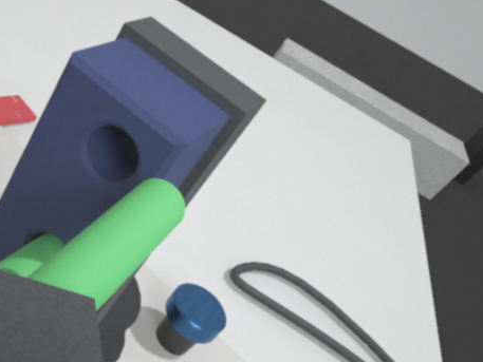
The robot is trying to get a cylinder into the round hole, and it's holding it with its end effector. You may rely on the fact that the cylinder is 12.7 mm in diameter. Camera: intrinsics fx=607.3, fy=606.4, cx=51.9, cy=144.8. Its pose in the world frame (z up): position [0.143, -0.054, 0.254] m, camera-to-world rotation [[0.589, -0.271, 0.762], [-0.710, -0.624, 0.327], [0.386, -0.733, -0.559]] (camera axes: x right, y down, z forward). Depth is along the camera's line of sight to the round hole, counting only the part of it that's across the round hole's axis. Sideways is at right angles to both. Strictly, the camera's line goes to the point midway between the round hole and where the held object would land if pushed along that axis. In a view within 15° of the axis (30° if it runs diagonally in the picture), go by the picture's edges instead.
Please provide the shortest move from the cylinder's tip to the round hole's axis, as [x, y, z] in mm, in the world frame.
[0.0, 18.3, -2.7]

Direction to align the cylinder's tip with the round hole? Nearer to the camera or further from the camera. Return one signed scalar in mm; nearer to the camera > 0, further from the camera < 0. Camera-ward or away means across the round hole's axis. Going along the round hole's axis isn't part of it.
-8.8

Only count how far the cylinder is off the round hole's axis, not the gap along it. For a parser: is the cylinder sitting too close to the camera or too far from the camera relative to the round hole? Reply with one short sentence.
It is too close to the camera.

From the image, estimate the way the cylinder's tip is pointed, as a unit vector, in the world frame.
[1.00, 0.05, 0.02]

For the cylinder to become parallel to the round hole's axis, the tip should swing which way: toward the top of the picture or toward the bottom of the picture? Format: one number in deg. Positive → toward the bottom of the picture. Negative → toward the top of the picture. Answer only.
3

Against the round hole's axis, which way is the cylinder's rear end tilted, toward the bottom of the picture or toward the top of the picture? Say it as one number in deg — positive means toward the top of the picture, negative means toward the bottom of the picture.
-3

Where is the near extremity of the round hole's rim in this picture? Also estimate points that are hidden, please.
(129, 140)

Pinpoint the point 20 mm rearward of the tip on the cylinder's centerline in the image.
(118, 242)

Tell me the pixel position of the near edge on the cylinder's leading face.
(179, 192)

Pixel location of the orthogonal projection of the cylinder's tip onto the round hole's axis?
(96, 162)

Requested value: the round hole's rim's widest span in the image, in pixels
60

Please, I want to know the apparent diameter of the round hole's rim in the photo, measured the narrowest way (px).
48

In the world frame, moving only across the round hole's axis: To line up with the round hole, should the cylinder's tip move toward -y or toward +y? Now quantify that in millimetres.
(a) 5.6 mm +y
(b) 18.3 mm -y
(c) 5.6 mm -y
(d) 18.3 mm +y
d

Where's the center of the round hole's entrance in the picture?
(109, 155)

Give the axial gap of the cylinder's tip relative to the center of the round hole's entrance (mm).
6.2

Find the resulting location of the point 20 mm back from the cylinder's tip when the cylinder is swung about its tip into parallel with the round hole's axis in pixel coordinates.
(115, 237)

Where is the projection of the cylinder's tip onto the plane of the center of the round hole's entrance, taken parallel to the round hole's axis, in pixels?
(171, 195)

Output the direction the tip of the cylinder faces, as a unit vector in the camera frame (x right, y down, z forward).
[0.56, -0.32, 0.77]

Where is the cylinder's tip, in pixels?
(159, 204)

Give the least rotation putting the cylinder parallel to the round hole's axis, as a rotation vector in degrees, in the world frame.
[0, 1, -3]
